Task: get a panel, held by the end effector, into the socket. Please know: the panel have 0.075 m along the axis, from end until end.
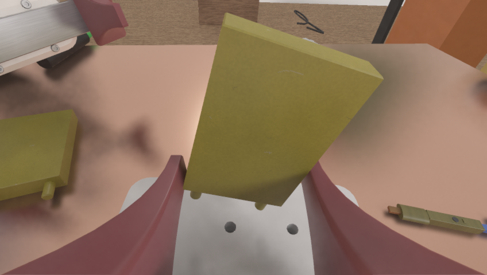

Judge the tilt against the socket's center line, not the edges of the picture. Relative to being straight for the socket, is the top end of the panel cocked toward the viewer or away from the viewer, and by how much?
Away from the viewer, 2°

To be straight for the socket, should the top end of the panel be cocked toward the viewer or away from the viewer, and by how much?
Toward the viewer, 2°

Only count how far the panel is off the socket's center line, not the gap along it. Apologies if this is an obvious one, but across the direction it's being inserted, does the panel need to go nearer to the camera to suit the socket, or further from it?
nearer

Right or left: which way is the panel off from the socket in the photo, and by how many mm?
Left, 17.4 mm

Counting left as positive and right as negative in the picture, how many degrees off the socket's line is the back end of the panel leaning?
-14°

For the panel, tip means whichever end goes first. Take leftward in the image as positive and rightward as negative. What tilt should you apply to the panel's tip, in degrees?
-14°
